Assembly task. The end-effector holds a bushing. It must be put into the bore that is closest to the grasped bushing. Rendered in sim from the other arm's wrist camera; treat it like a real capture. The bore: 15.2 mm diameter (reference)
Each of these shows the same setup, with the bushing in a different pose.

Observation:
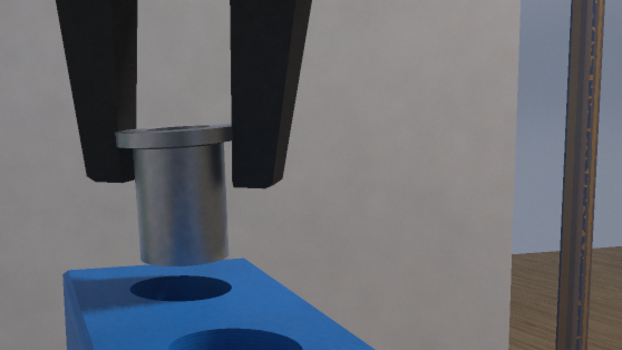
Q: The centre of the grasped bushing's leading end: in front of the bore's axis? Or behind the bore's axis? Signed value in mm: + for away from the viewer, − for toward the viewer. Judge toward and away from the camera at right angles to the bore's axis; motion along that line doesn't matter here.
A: +2.1

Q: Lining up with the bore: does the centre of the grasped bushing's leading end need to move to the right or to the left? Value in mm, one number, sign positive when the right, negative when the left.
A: -0.7

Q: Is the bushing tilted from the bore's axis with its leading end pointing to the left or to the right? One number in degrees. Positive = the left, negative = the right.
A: -2

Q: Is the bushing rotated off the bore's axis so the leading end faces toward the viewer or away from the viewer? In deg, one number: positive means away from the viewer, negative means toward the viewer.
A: 0

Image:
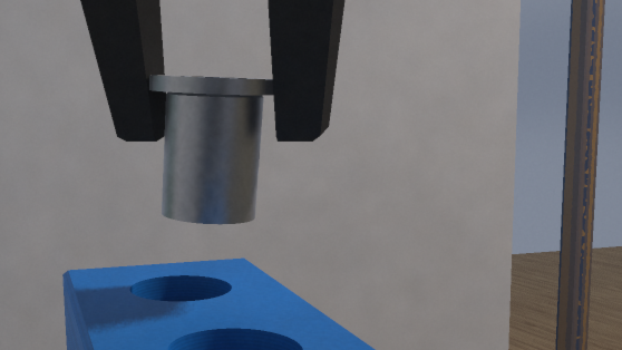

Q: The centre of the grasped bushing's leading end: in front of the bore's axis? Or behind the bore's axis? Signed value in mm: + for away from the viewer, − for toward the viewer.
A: -2.5

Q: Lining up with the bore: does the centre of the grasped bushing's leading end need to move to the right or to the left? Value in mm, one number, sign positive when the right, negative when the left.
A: -4.2

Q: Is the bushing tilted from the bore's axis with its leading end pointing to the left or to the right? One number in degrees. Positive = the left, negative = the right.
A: +4

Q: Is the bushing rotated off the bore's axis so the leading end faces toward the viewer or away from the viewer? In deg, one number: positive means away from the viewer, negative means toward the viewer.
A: +1
